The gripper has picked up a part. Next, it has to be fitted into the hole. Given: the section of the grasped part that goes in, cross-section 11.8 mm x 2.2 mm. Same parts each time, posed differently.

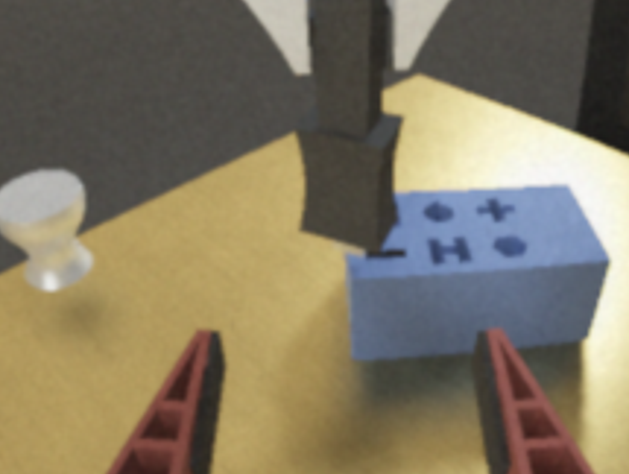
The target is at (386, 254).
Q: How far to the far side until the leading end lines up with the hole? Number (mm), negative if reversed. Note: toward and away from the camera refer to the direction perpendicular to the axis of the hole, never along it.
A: 2.2

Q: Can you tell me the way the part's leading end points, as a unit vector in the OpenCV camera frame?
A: [0.01, 0.82, 0.57]

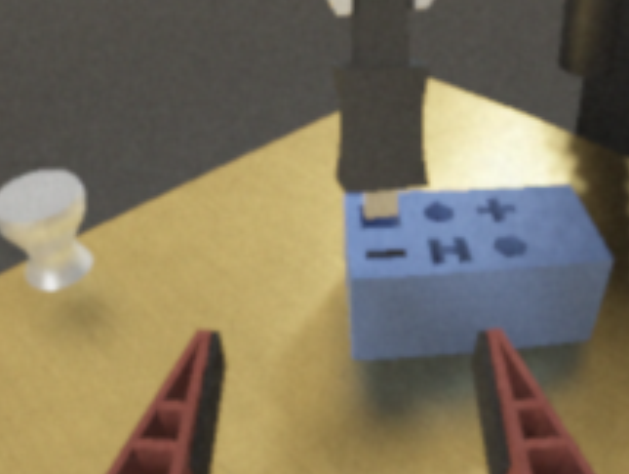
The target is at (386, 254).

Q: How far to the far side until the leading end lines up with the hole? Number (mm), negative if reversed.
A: -3.6

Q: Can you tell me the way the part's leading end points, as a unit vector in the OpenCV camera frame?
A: [0.03, 0.96, 0.29]

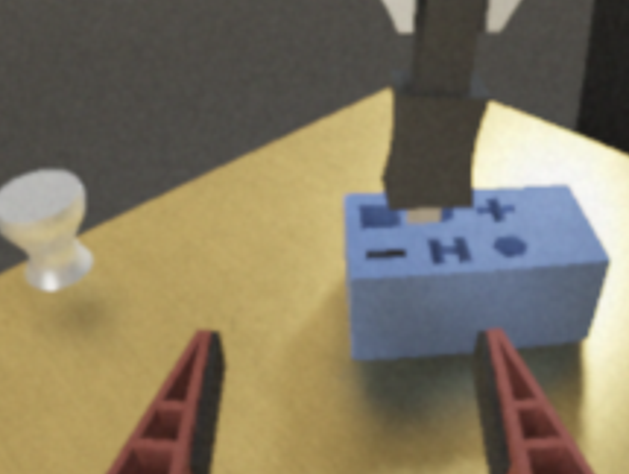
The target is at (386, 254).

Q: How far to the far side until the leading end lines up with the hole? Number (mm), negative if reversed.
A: -4.1

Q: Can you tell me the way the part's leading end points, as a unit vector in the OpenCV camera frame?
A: [-0.03, 0.85, 0.53]

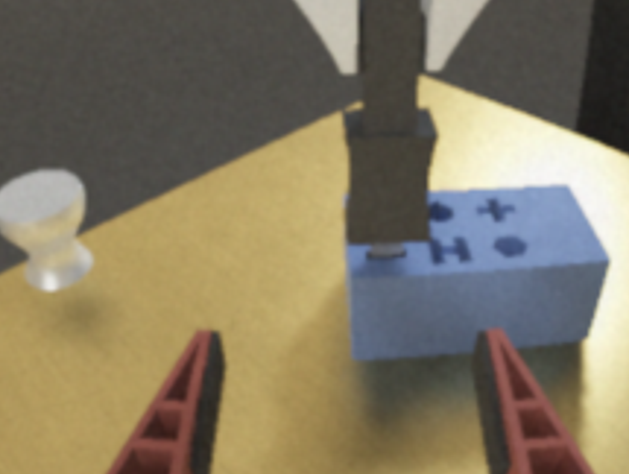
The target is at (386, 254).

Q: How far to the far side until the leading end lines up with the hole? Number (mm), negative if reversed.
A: 0.0

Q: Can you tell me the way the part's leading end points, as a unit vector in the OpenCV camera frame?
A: [0.03, 0.85, 0.53]

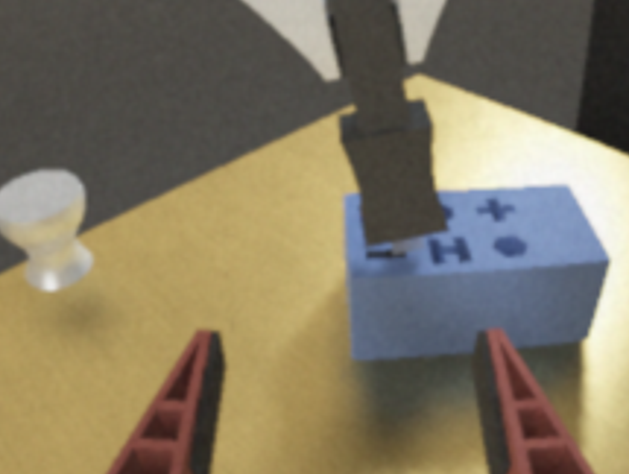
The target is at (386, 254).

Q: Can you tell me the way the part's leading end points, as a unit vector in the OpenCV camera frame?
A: [0.21, 0.84, 0.51]

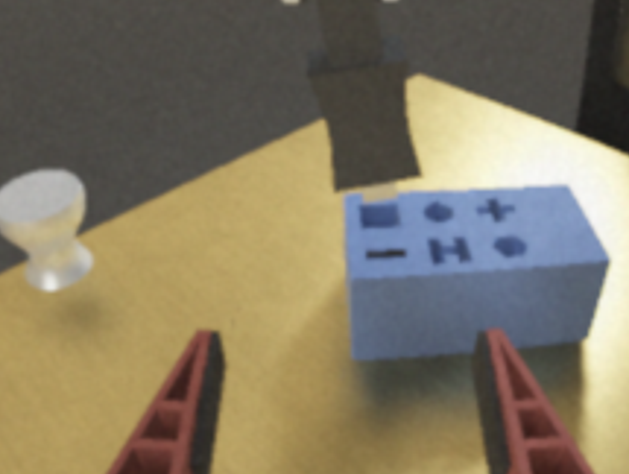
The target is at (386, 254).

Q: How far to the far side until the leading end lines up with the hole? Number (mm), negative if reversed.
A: -0.5

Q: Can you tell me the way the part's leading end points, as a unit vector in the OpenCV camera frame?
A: [0.18, 0.83, 0.53]

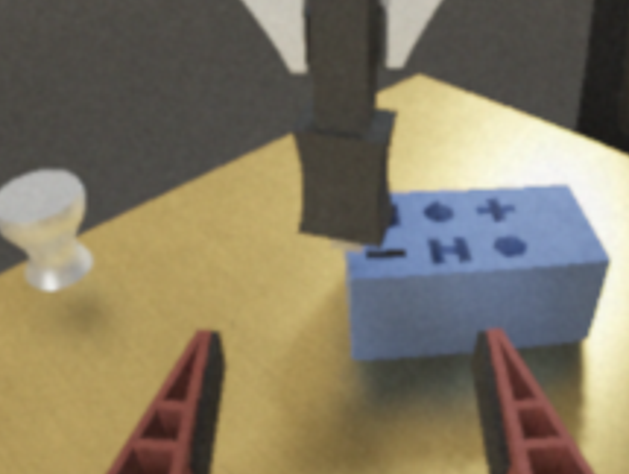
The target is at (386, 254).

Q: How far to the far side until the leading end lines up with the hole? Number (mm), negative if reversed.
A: 1.3

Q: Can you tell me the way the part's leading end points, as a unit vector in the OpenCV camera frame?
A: [0.02, 0.82, 0.58]

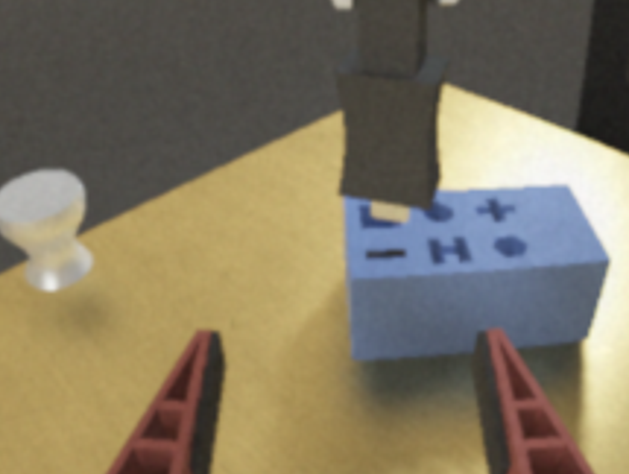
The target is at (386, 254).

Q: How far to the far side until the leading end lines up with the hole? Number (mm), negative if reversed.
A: 12.5

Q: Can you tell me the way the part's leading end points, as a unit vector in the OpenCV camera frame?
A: [0.03, 0.85, 0.53]
